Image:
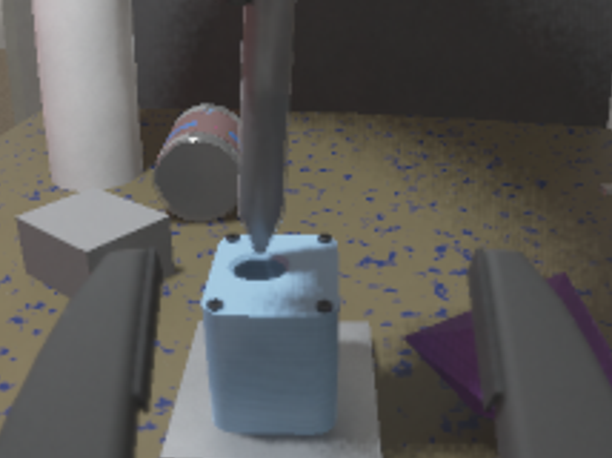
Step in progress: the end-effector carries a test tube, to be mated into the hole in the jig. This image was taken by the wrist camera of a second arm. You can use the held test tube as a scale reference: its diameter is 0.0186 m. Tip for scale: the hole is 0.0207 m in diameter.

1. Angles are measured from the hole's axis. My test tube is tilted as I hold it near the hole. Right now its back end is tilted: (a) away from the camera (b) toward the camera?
a
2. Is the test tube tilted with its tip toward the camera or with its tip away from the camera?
It's tilted 8° with its tip toward the camera.
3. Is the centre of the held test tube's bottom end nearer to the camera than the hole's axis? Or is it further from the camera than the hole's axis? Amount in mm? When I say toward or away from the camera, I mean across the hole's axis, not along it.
Unclear from this view: probably between 1 mm nearer and 10 mm further. A closer look or another angle would help.
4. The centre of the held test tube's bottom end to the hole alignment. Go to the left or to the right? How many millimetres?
0 mm
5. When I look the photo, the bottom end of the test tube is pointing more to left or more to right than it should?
left
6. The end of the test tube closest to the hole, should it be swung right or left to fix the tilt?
It should be swung right.
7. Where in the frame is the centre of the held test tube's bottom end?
[260, 253]
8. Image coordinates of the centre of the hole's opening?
[259, 265]
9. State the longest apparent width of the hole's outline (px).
53 px
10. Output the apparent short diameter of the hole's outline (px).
24 px
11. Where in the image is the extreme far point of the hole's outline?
[259, 254]
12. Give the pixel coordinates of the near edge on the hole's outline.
[259, 278]
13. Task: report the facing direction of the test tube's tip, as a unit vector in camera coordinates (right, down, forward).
[-0.05, 0.96, 0.29]
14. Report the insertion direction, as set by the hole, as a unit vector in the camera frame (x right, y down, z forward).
[0.01, 0.91, 0.42]
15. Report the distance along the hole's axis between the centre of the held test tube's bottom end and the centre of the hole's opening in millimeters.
5 mm
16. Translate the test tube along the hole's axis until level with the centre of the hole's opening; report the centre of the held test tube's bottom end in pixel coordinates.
[260, 265]
